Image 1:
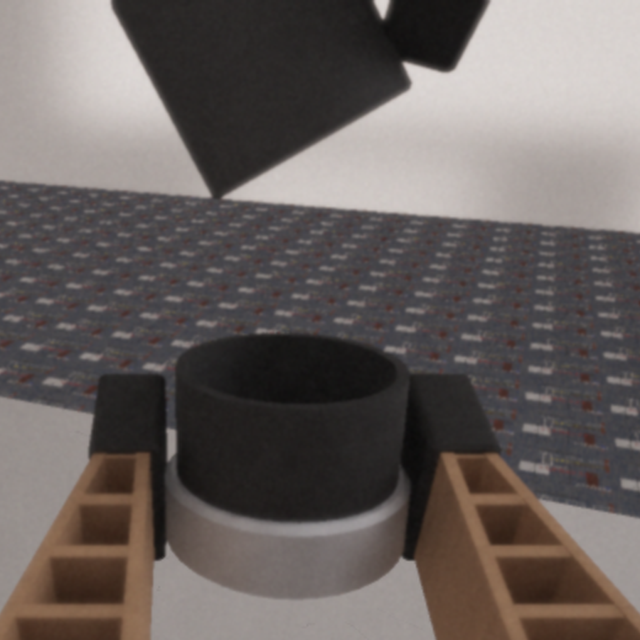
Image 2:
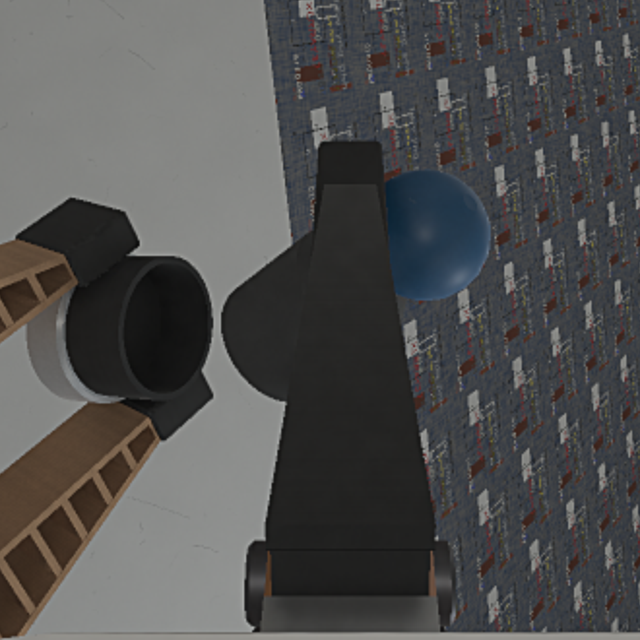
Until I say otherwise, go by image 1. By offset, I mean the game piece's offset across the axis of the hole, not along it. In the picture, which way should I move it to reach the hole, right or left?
left

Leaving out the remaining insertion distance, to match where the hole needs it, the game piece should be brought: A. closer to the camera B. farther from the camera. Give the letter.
B

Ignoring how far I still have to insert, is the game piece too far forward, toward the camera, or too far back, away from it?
It's too far forward.

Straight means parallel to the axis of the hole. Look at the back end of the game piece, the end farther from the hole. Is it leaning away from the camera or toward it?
Away

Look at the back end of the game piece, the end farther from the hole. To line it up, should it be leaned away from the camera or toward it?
Toward it

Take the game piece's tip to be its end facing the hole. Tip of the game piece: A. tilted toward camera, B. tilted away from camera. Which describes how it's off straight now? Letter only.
A

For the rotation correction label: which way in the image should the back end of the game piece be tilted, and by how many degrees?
Right, 30°

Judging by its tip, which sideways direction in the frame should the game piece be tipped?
Left

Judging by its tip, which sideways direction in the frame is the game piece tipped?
Right
